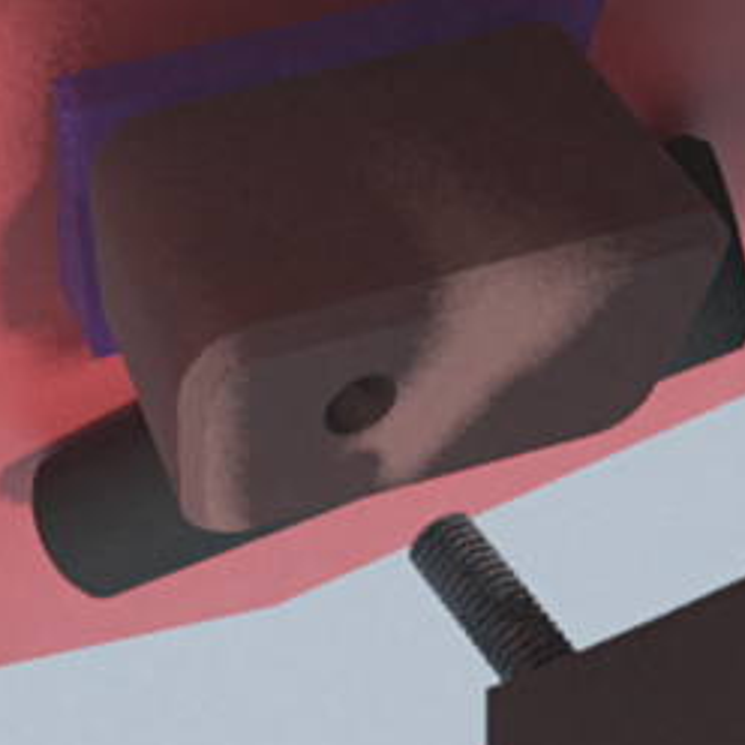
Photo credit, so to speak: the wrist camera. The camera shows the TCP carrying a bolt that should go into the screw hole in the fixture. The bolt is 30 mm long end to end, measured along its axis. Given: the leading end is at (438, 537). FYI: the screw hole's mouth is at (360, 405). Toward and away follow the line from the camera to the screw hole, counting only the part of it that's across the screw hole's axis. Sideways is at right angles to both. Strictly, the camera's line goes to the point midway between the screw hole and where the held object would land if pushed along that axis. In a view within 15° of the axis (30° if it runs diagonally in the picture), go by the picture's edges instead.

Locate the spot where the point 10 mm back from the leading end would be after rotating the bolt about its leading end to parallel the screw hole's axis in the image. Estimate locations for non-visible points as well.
(490, 634)
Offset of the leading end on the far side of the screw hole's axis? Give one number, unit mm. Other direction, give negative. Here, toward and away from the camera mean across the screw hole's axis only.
5.5
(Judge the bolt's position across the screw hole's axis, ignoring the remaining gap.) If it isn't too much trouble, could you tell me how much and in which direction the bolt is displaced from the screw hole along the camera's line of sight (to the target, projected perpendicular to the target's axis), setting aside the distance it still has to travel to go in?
5.5 mm away from the camera
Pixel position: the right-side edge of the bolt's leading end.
(468, 515)
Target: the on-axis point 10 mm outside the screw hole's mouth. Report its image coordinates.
(408, 495)
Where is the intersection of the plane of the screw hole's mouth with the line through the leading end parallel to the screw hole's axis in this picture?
(384, 437)
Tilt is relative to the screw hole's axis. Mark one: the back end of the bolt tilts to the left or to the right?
right
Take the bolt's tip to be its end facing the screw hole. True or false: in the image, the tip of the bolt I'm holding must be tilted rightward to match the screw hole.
True
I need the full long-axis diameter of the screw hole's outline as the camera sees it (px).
82
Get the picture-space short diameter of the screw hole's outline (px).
48
